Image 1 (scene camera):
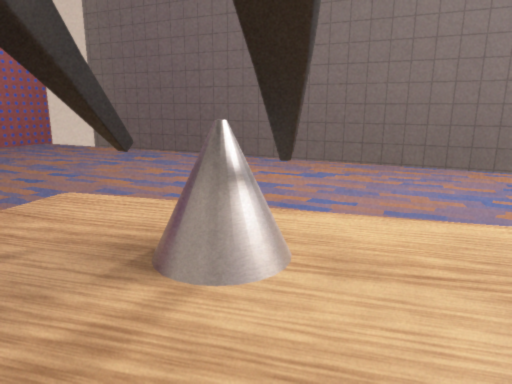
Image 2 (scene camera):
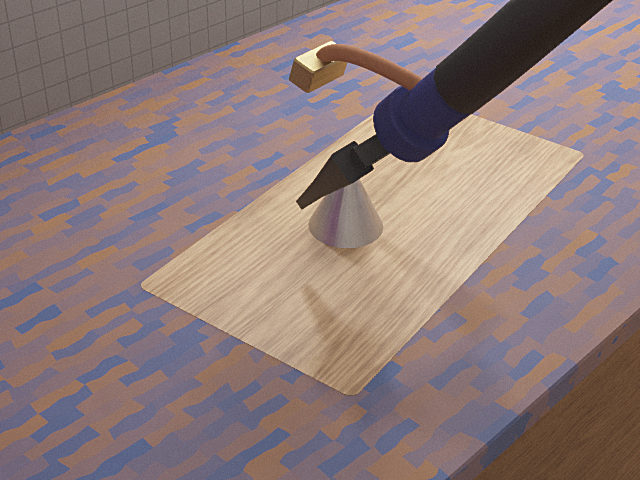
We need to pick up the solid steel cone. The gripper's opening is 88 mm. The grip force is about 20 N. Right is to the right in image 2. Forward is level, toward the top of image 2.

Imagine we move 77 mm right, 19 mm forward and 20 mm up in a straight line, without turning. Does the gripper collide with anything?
No.
